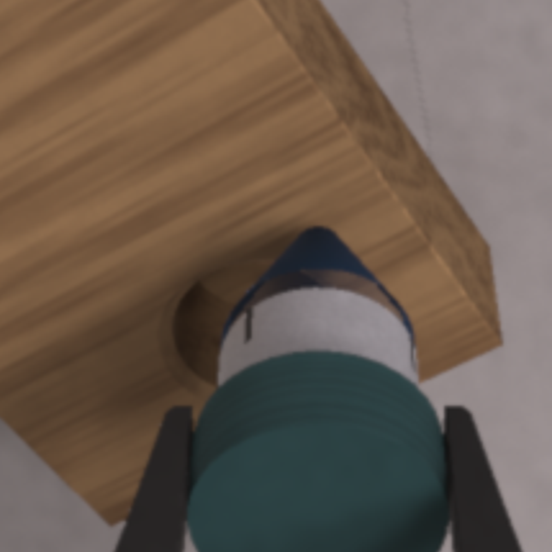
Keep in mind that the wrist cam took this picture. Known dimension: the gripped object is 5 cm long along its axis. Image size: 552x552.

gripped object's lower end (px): x=318, y=244
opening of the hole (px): x=258, y=340
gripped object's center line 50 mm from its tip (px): x=318, y=519
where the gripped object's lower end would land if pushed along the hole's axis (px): x=318, y=243
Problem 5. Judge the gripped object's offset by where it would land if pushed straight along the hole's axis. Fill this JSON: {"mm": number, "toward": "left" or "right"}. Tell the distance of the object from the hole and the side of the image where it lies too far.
{"mm": 7.7, "toward": "right"}
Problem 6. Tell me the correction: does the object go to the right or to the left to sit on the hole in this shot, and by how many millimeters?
To the left, 7.7 millimeters
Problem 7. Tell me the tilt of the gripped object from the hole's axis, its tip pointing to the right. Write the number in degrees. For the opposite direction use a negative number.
0.0
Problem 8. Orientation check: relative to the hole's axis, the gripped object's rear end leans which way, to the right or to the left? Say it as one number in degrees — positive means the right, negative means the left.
0.0
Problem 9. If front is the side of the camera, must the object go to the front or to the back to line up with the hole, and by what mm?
To the back, 16.5 mm.
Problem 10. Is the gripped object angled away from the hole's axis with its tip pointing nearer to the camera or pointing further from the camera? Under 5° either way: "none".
none
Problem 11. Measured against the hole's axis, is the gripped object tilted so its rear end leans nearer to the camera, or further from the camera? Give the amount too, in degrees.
0.0°
